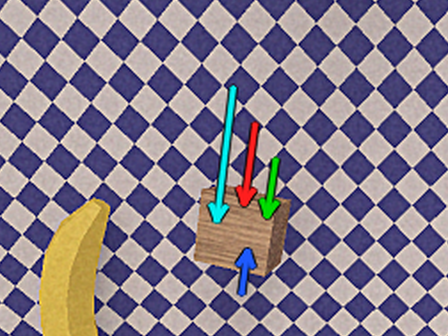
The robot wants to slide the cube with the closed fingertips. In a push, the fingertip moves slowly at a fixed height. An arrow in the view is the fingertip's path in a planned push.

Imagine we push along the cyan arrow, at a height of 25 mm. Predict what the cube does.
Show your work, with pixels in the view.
The push goes from [233, 88] to [216, 220].
In the view, it goes mostly down.
The center of mass is at [244, 228]. Projected to the push's height, it's at [239, 231].
The push's line passes left of the center of mass.
Pushing down, left of the center of mass, turns it counterclockwise.
Answer: It slides, and turns counterclockwise by about 30° (seen from above).
